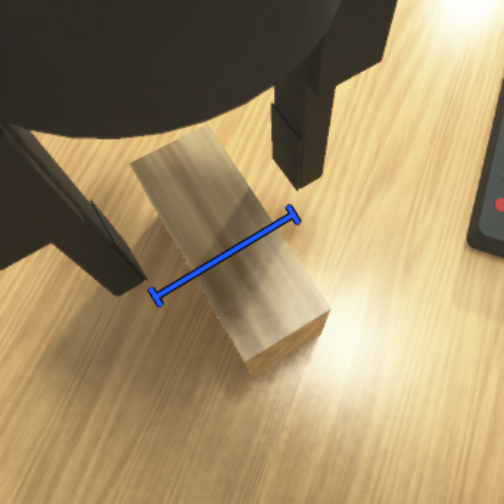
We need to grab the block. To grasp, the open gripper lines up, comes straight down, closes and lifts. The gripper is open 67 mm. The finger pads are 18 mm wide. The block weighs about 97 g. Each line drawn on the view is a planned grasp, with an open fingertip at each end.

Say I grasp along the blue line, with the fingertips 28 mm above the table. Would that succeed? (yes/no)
yes
